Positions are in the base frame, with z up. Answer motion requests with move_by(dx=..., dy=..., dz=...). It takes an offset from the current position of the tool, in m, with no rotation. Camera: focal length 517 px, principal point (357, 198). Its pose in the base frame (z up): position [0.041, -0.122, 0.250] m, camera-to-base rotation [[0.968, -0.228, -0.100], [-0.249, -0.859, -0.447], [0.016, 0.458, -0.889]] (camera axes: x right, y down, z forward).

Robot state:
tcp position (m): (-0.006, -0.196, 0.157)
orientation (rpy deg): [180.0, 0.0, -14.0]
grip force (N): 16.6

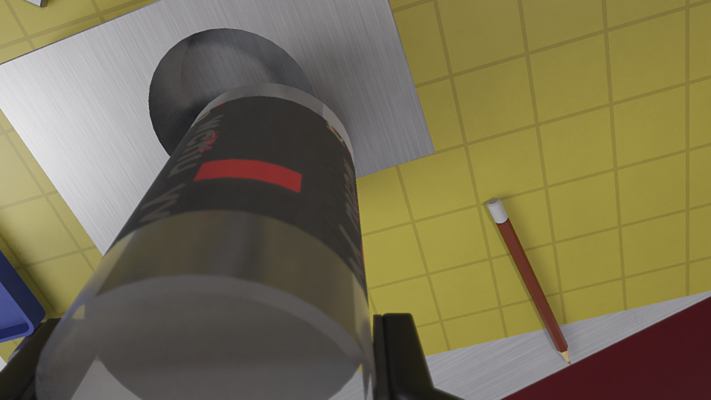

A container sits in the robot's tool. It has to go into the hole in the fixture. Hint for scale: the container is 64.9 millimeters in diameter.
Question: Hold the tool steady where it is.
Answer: move_by(dx=0.000, dy=0.000, dz=0.000)
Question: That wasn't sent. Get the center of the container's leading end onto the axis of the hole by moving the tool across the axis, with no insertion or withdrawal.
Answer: move_by(dx=-0.011, dy=0.019, dz=0.000)
